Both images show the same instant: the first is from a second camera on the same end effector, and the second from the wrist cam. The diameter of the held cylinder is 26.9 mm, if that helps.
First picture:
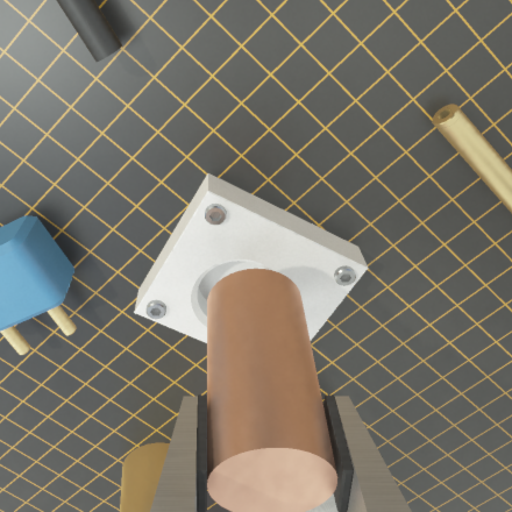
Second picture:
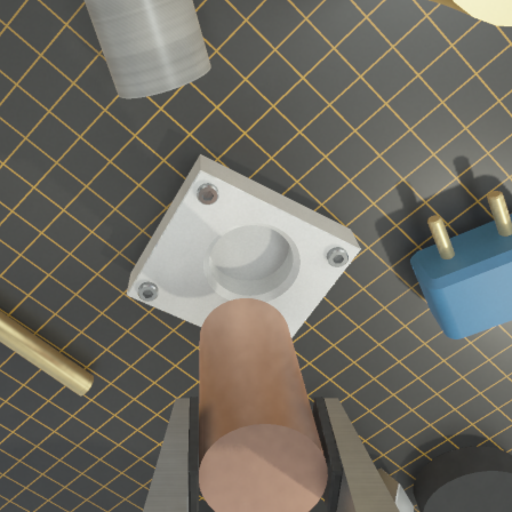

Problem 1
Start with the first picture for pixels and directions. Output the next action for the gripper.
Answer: Swing the held cylinder's back end 8 deg toward the viewer, pivoting on its leading end. Shift the held cylinder 5 mm to the left and 13 mm away from the viewer. Then slide it straight in.
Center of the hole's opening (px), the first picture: (238, 299)
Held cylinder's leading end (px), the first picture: (254, 303)
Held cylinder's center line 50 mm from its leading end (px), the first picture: (272, 484)
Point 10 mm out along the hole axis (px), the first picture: (240, 319)
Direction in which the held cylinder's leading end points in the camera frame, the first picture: [0.00, -0.53, 0.85]
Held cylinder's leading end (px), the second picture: (244, 338)
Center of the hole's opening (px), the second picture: (251, 265)
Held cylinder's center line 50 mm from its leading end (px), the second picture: (263, 477)
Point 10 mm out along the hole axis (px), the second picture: (254, 283)
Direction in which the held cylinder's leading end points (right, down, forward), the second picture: [0.00, -0.28, 0.96]
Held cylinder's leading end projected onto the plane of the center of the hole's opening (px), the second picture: (240, 298)
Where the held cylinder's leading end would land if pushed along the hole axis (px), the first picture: (249, 265)

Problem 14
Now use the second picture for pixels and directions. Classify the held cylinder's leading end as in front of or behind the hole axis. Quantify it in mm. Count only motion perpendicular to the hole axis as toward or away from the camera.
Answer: Behind, 13 mm

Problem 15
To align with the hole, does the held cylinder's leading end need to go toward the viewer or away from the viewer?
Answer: Toward
